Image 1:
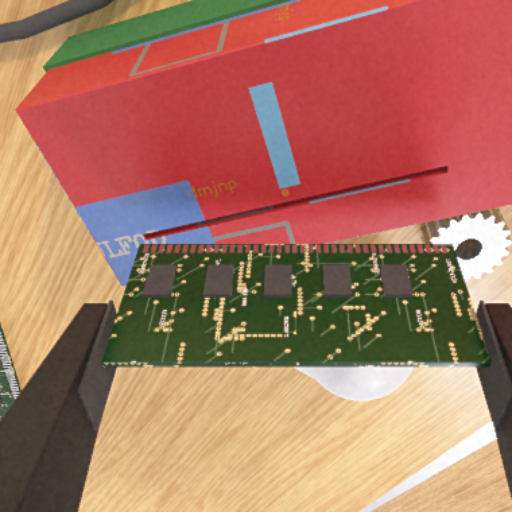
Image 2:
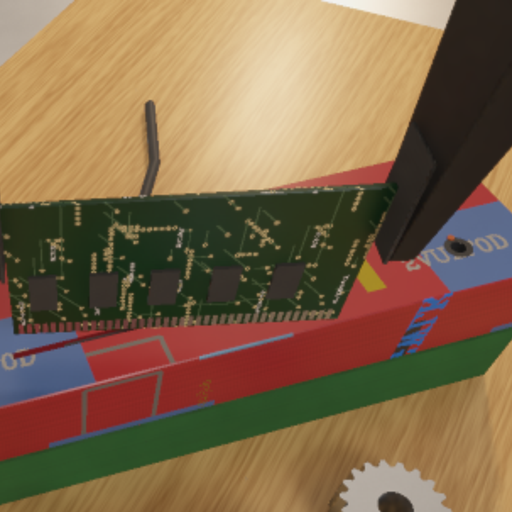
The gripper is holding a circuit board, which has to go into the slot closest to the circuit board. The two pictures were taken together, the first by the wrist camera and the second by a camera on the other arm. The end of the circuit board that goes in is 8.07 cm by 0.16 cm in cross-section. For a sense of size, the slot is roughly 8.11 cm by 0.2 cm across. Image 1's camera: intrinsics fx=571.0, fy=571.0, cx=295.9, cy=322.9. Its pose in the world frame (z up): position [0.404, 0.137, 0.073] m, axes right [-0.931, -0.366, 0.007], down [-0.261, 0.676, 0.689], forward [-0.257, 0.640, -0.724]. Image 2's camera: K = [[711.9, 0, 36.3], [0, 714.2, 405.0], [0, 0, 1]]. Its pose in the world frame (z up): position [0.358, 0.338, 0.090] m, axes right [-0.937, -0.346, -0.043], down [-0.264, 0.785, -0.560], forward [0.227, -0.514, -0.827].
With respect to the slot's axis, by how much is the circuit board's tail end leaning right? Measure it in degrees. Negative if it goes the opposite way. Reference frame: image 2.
0
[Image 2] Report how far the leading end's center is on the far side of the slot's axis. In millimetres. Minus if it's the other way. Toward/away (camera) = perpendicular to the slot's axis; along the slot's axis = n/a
-7.1
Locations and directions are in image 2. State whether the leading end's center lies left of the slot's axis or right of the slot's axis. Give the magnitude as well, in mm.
3.7 mm right
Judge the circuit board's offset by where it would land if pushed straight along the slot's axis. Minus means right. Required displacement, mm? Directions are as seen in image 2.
3.7 mm
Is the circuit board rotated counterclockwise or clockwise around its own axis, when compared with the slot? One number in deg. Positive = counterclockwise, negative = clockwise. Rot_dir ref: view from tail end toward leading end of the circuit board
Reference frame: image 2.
-14
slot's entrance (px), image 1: (289, 204)
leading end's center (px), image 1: (296, 246)
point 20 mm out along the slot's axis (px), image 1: (288, 251)
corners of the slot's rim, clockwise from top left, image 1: (147, 233), (441, 166), (442, 174), (150, 239)
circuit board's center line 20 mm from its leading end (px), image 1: (296, 297)
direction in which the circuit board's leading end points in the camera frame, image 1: [0.00, -0.70, 0.71]
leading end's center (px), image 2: (174, 324)
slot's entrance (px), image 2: (160, 320)
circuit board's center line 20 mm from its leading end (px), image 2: (184, 268)
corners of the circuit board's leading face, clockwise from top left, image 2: (21, 329), (328, 314), (329, 319), (21, 334)
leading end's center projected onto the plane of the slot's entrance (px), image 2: (170, 343)
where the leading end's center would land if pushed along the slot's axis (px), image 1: (296, 230)
